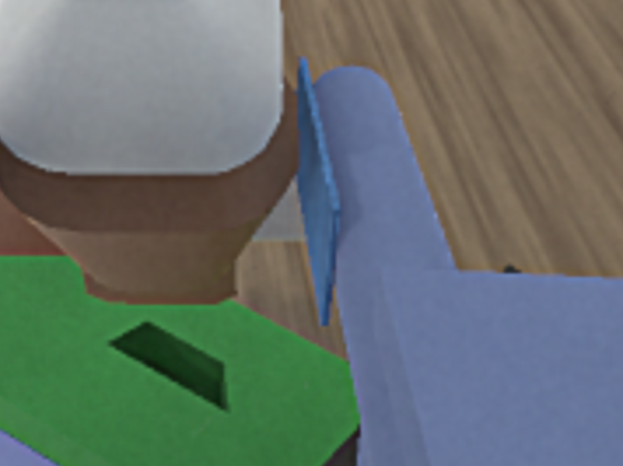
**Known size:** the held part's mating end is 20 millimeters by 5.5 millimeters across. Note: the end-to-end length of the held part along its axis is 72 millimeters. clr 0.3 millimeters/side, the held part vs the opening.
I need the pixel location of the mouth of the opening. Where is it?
[176, 359]

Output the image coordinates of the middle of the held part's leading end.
[164, 290]

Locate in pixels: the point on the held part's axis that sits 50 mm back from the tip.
[141, 84]

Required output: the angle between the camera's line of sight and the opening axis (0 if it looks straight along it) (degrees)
20°

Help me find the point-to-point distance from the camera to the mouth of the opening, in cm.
20.2 cm

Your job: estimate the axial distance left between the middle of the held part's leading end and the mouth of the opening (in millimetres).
22.6 mm

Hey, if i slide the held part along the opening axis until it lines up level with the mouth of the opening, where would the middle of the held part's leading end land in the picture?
[163, 353]

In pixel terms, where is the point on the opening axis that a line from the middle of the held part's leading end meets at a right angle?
[178, 296]

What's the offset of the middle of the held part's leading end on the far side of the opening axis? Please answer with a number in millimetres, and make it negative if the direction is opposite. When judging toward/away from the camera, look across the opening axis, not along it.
0.9

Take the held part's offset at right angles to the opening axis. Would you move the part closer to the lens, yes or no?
Yes

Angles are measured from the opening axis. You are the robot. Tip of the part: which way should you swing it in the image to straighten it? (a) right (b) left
b

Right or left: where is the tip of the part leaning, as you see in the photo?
right

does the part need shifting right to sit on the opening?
yes

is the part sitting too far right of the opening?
no

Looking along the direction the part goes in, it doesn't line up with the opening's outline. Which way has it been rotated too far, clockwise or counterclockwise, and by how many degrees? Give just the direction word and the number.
counterclockwise 27

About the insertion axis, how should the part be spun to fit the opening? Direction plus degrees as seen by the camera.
CW 27°
